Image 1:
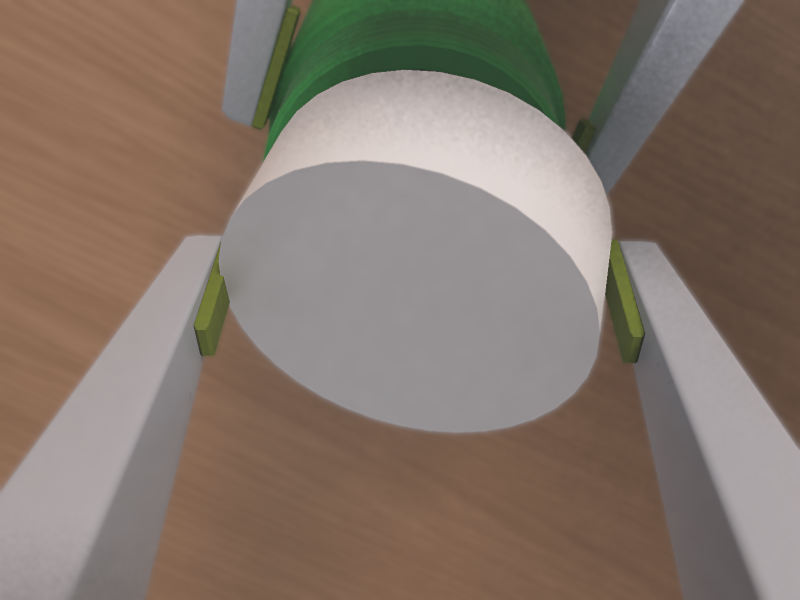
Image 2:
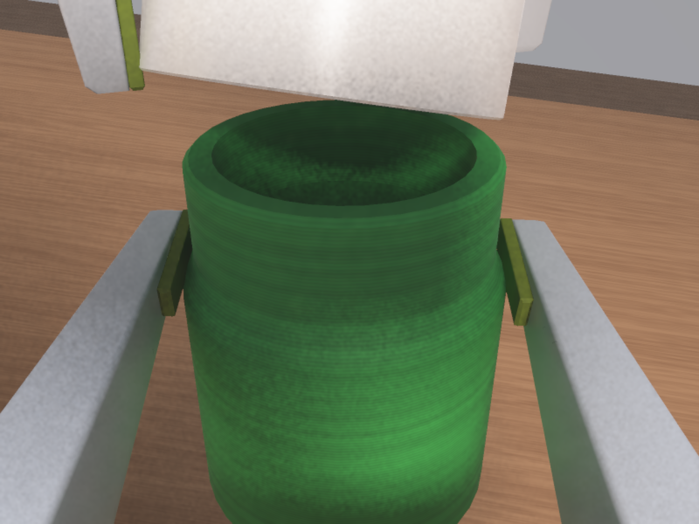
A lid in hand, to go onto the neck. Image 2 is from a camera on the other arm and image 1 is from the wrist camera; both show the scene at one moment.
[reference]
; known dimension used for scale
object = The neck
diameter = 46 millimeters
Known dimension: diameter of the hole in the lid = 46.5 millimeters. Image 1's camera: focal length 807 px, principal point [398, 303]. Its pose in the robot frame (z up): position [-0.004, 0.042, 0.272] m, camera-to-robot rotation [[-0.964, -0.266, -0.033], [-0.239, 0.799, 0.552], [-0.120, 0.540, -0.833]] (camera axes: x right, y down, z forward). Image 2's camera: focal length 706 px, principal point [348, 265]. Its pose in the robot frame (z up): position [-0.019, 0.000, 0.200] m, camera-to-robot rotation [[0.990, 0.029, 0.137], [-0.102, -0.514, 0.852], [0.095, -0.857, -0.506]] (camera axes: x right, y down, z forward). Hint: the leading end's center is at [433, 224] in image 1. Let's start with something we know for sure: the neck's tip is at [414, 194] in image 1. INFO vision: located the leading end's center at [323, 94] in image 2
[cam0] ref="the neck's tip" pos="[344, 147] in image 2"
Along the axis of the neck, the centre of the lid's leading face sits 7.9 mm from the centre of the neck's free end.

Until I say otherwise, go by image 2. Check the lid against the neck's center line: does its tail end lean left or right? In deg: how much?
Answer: 8 degrees right

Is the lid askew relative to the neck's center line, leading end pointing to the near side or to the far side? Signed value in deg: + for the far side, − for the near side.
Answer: -17

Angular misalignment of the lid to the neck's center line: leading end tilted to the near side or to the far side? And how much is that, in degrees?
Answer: 17 degrees to the near side

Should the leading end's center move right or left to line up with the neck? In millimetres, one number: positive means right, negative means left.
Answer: 3

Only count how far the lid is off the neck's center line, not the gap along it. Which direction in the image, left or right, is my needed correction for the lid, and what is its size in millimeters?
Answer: Right, 3 mm

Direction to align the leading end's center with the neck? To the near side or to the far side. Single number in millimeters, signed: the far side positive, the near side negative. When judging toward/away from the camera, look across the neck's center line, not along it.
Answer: 0
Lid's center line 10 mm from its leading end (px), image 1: [417, 273]
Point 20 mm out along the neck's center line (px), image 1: [413, 264]
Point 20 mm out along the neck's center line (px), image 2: [343, 1]
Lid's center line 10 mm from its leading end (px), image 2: [332, 18]
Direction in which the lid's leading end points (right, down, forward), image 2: [-0.13, 0.96, 0.24]
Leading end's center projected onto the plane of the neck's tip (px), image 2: [324, 148]
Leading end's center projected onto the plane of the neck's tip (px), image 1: [433, 198]

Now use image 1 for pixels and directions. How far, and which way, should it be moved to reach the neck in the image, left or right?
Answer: 3 mm left

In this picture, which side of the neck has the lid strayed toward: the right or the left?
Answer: It has strayed toward the right.
